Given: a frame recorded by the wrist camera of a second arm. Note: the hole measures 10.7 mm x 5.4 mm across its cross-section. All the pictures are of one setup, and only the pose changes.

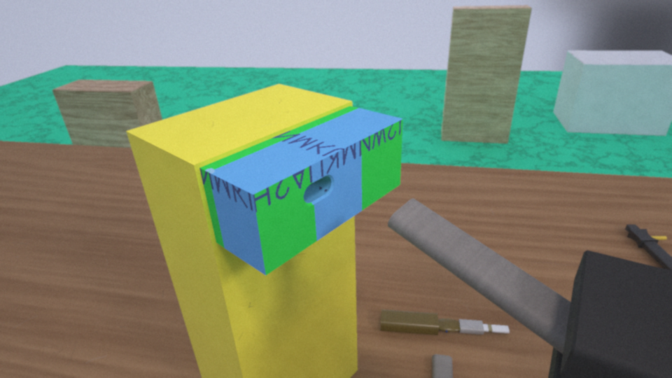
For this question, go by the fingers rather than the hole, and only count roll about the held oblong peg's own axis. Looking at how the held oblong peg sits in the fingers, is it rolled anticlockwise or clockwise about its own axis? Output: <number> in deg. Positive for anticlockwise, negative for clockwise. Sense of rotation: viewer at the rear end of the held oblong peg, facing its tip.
0
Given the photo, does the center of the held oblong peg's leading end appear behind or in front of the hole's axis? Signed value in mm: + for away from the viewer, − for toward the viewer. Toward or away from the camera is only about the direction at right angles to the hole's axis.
4.0

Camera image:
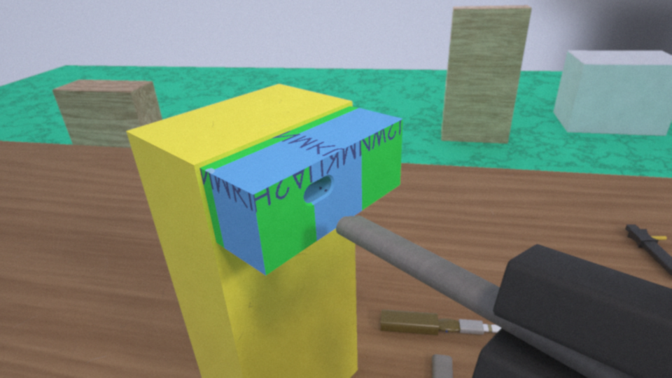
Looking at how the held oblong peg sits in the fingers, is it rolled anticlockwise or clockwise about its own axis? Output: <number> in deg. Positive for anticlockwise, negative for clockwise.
0

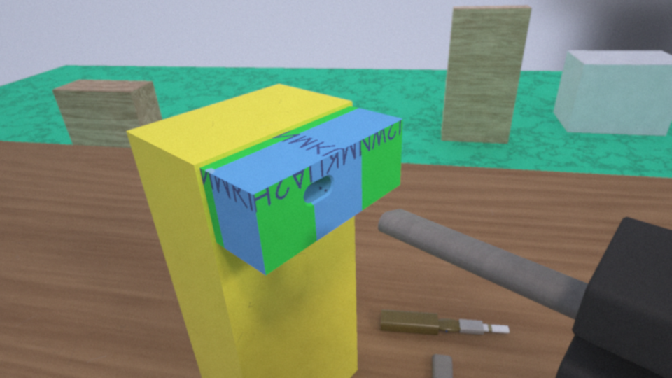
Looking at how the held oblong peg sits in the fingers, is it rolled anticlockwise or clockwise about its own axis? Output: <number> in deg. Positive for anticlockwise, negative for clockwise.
-19
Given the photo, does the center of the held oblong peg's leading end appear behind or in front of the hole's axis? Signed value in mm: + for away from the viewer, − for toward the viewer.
-1.5

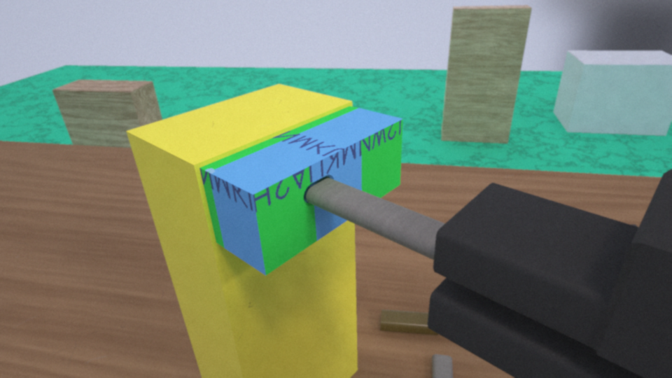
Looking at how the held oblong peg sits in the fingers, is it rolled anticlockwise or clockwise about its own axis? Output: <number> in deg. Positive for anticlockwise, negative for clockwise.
0
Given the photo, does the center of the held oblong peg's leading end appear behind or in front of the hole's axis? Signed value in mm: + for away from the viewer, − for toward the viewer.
0.0

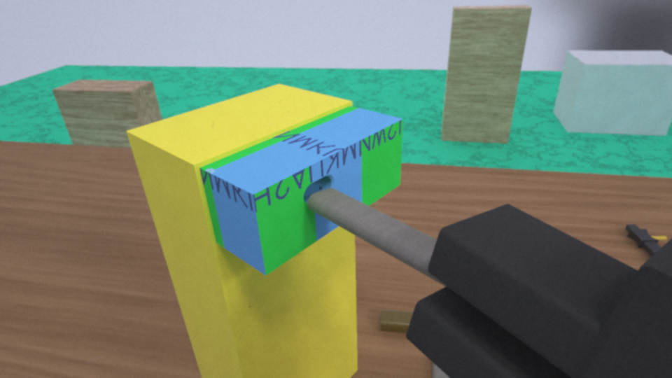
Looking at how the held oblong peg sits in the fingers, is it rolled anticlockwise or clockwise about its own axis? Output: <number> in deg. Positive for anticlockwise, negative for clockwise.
2

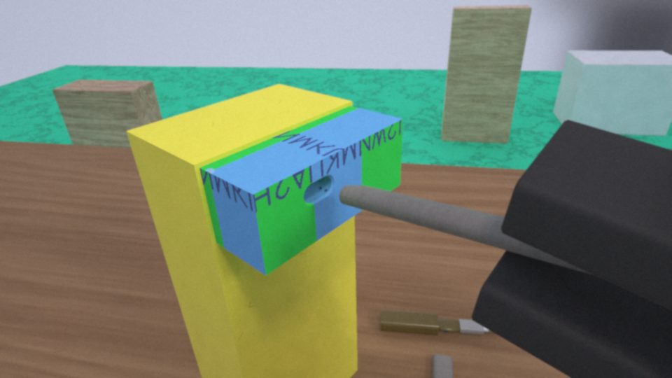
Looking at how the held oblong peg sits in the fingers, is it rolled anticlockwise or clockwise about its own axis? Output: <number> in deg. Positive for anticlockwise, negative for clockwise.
-26
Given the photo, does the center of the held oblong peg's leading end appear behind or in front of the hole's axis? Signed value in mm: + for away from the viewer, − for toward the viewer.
0.1

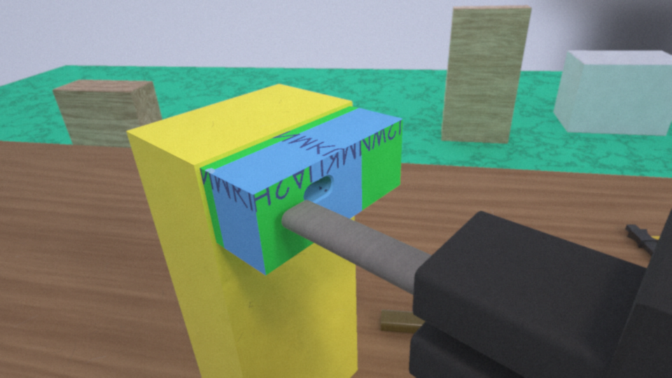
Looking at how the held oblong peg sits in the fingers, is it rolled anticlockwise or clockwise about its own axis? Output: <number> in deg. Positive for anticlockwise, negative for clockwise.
0
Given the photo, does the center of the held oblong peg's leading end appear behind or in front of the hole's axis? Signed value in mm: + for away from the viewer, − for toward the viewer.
-7.8
